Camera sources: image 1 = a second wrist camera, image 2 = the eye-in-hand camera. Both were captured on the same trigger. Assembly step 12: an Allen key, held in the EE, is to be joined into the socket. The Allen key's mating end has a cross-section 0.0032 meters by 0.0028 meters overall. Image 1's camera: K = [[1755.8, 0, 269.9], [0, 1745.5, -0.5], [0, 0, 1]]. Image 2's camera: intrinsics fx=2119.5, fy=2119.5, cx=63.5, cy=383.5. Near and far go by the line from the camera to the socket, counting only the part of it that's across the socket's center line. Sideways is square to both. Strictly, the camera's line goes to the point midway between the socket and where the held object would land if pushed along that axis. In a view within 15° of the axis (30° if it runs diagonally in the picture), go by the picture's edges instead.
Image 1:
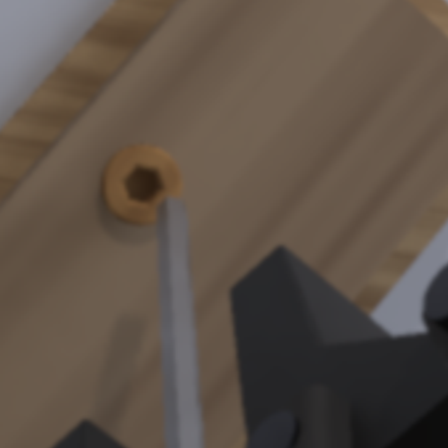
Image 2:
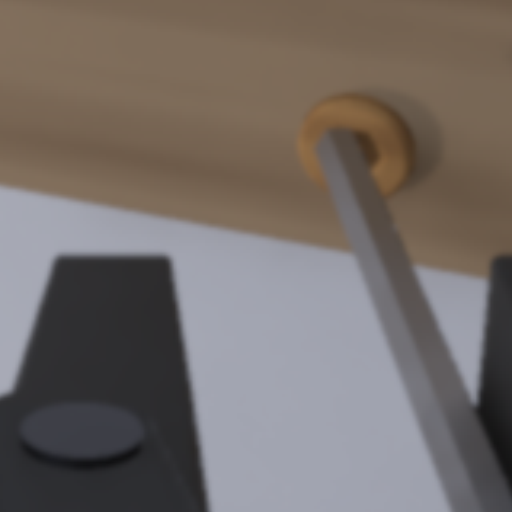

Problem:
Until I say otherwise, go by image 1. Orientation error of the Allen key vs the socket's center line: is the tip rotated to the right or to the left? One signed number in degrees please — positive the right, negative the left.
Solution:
5

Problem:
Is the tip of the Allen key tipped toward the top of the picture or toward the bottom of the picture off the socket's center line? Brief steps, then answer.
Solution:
Tip at (171, 208)
30 mm back along its center line: (181, 387)
If it were straight, that would be at (221, 230)
The difference has a component of 161.3 px toward the bottom of the picture
At about 11.99 px/mm, that's 161.3 / 11.99 = 13.5 mm
Its tail end leans asin(13.5 / 30) = 27° that way, so its tip points toward the top of the picture
Answer: Up

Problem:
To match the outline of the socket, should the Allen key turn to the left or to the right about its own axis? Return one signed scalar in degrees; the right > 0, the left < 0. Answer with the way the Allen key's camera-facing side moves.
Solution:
-1

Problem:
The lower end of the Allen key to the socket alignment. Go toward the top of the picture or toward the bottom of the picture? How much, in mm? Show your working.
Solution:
Tip at (171, 208), socket at (142, 185)
Gap along the axis ≈ 4.3 mm
Pushed straight in, it lands at (165, 206)
Its miss has a component of 20.8 px toward the bottom of the picture
Scale that way ≈ 9.78 px/mm
Offset = 20.8 / 9.78 = 2.1 mm
Answer: Up, 2.1 mm
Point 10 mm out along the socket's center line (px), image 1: (155, 190)
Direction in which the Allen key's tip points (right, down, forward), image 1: [-0.08, -0.40, 0.91]
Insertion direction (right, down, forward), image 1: [-0.19, 0.06, 0.98]
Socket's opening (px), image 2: (353, 154)
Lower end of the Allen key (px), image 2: (337, 147)
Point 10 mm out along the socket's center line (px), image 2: (309, 230)
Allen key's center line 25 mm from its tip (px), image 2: (395, 289)
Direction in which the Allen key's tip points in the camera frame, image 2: [-0.02, -0.42, 0.91]
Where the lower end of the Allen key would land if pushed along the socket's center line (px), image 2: (355, 115)

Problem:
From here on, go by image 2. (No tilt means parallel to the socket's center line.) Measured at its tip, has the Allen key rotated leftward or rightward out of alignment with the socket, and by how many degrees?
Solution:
Leftward, 16°
